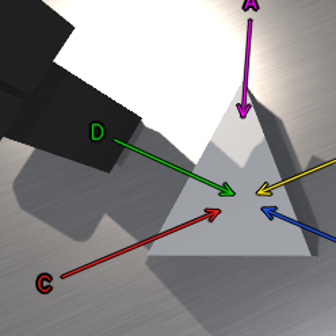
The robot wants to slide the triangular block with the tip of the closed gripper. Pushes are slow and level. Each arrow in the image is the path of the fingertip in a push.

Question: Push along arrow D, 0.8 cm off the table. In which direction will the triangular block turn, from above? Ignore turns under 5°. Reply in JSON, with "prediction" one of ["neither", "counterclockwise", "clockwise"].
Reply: {"prediction": "neither"}
